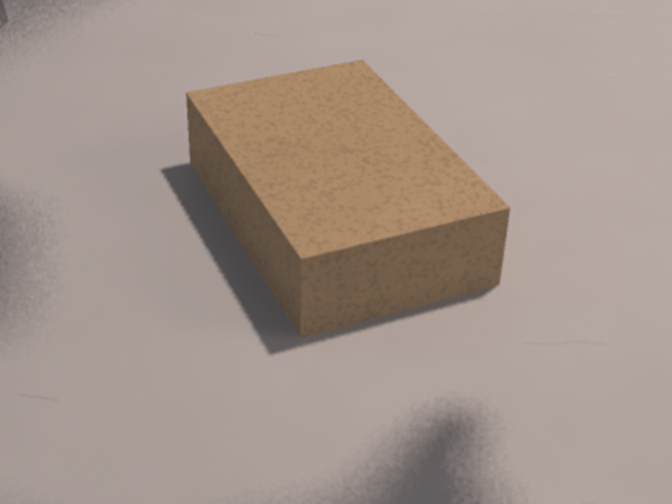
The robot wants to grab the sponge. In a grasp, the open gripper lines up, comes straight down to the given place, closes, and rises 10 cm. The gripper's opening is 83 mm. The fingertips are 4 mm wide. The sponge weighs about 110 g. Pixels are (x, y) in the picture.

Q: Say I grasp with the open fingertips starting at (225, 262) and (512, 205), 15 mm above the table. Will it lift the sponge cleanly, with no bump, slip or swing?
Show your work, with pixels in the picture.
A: Way in: clear.
The fingers overlap it by 10 mm from their tips.
Width at the pads: 59 mm
Once gripped, the pads press on it head-on.
Weight: about 110 g
Center of mass: (334, 183), 30 mm horizontally from the middle of where it's gripped
The pads can hold that.
Answer: Yes.
